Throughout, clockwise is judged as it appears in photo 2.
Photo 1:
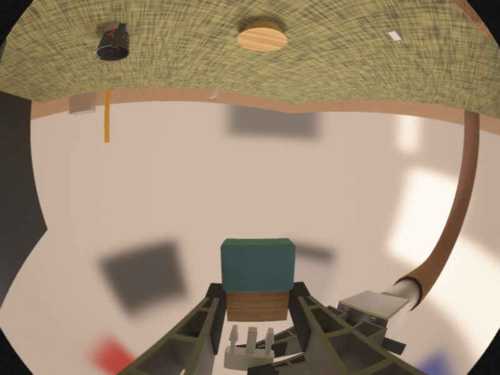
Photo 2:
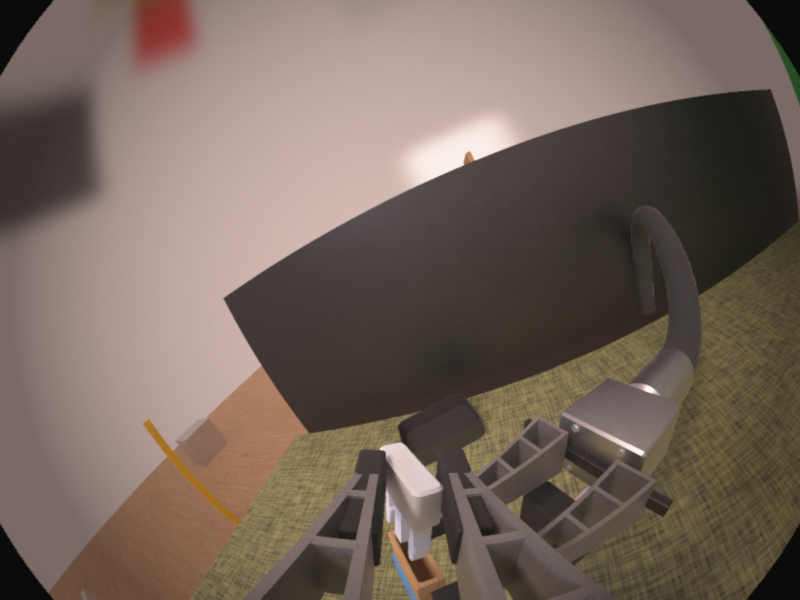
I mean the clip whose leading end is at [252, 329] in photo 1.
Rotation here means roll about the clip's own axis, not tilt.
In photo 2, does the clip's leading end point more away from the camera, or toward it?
Away
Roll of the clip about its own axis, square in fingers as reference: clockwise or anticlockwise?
Anticlockwise
